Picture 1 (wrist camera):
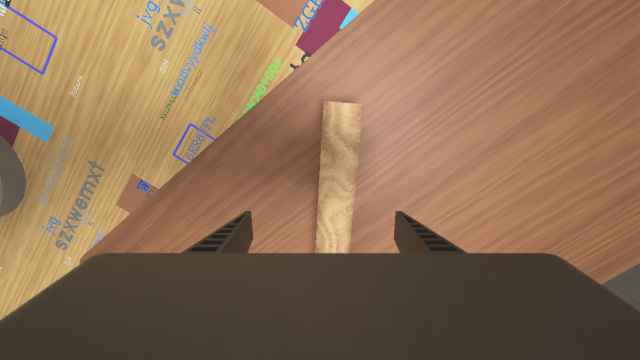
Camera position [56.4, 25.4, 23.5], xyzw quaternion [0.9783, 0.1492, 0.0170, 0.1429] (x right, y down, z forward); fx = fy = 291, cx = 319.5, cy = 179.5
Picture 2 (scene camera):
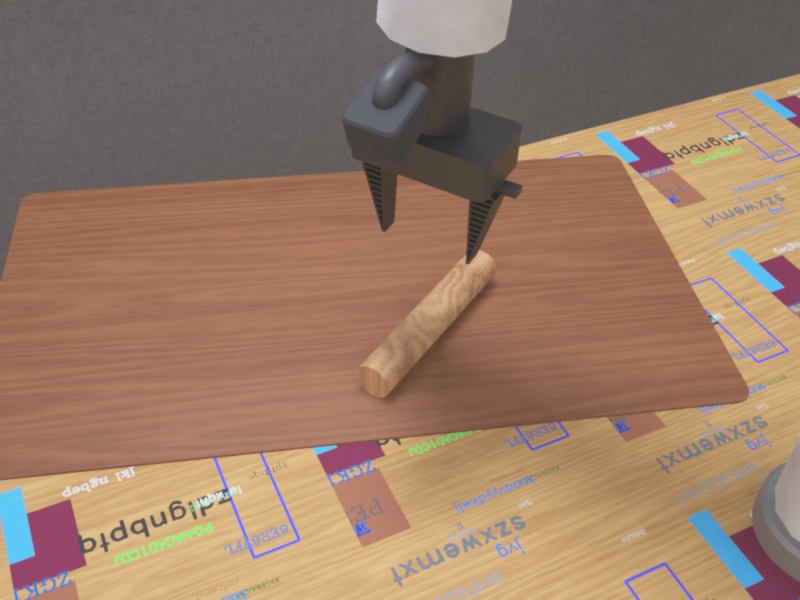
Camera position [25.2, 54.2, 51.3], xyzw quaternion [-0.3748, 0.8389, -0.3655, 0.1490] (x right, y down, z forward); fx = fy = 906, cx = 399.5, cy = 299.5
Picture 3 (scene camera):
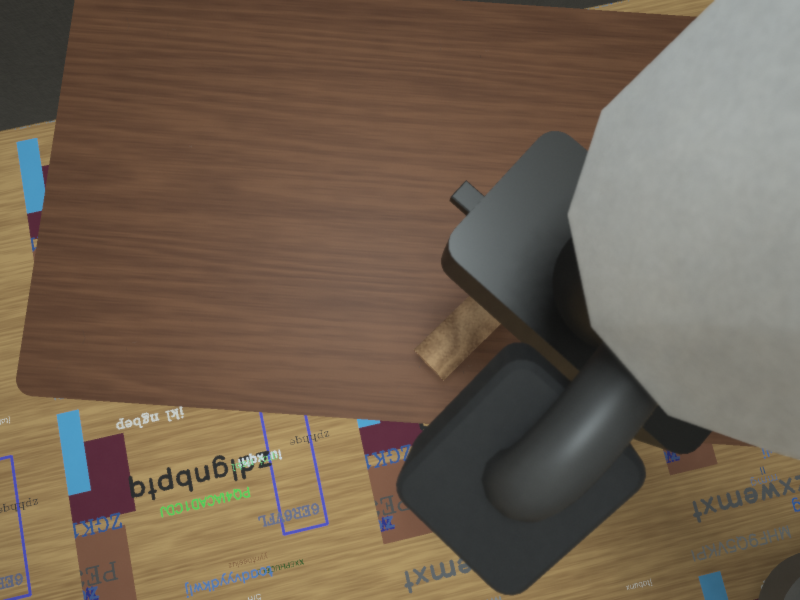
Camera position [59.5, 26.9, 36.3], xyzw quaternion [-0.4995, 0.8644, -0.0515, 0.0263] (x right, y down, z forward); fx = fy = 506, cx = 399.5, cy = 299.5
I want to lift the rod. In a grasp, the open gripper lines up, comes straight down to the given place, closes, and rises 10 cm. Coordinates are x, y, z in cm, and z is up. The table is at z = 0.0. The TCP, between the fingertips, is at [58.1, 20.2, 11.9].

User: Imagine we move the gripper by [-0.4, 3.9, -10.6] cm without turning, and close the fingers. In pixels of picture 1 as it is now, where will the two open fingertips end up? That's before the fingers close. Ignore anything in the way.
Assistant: [292, 117] and [375, 116]

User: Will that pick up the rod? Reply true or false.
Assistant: true

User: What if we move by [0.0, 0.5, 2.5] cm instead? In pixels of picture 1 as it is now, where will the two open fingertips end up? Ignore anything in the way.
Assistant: [239, 242] and [417, 241]

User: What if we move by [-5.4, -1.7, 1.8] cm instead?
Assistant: [93, 246] and [256, 245]

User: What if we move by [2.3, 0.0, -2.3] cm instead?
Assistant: [306, 217] and [426, 217]

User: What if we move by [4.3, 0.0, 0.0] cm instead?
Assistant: [345, 251] and [484, 251]

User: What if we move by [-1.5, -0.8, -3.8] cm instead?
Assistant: [237, 200] and [348, 200]

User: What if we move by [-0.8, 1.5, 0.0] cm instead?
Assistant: [242, 188] and [390, 188]
